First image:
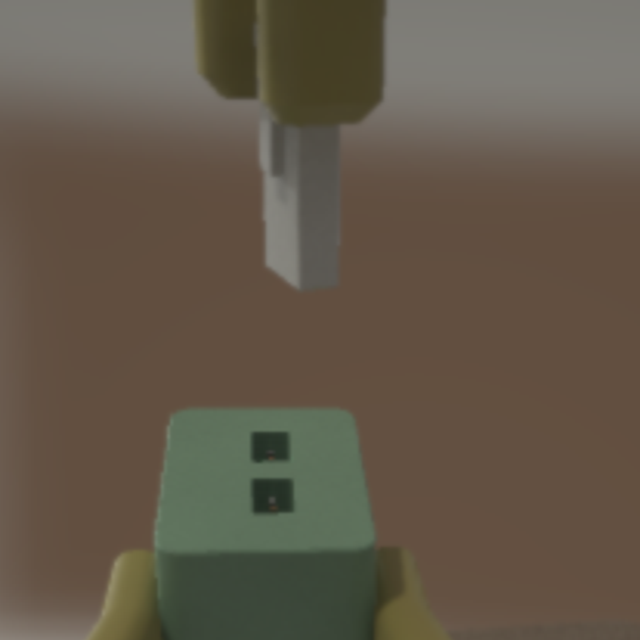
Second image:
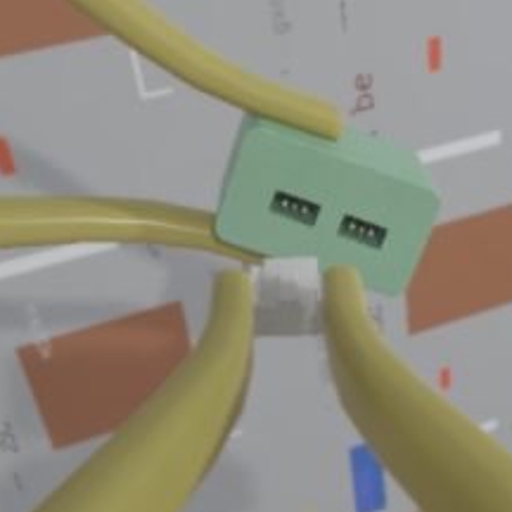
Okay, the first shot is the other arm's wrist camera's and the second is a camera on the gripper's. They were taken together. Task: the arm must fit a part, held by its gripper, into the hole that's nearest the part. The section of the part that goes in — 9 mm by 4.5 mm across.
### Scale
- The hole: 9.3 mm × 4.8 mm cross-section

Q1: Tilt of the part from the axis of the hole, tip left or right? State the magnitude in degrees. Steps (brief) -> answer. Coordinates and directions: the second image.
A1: Tip at [290, 269]
20 mm back along its center line: [288, 314]
If it were straight, that would be at [292, 315]
The difference has a component of 3.5 px left
At about 6.51 px/mm, that's 3.5 / 6.51 = 0.5 mm
Its tail end leans asin(0.5 / 20) = 1° that way, so its tip points right
Final answer: right, 1 deg
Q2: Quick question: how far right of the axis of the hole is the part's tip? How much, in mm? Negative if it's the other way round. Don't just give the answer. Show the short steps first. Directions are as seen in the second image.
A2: Tip at [290, 269], hole at [295, 208]
Gap along the axis ≈ 24.2 mm
Pushed straight in, it lands at [288, 225]
Its miss has a component of 7.1 px left
Scale that way ≈ 5.21 px/mm
Offset = 7.1 / 5.21 = 1.4 mm
Final answer: -1.4
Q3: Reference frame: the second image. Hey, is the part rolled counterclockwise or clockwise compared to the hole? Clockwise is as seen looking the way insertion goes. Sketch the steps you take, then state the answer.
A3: Across its tip, its midline runs from [264, 270] to [316, 269]
Matched to the hole, that would run from [265, 261] to [315, 278]
So it's rolled about 21° counterclockwise
Final answer: counterclockwise
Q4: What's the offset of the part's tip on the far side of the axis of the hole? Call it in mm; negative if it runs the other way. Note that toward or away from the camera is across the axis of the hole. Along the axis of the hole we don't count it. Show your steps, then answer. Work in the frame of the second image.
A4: The second image: tip at [290, 269], hole at [295, 208]
The first image: tip at [302, 276], hole at [272, 495]
Let g be the gap along the axis, d the offset away from the second image's camera, and s the offset to the right in the second image
s ≈ -1.4 mm
In the second image it looks 10.3 mm out along the axis: 0.3 g + 0.95 d + 0.01 s = 10.3
In the first image it looks 22.0 mm out along the axis: 0.91 g + 0.16 d + 0.39 s = 22.0
Solving: g = 24.2 mm, d = 3.2 mm
Final answer: 3.2
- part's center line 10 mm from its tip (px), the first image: [301, 174]
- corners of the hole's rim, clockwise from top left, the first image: [251, 478], [292, 478], [295, 513], [251, 513]
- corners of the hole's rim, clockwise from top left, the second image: [276, 189], [322, 205], [313, 228], [267, 212]
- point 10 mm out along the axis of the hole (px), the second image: [295, 225]
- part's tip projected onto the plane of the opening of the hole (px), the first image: [303, 495]
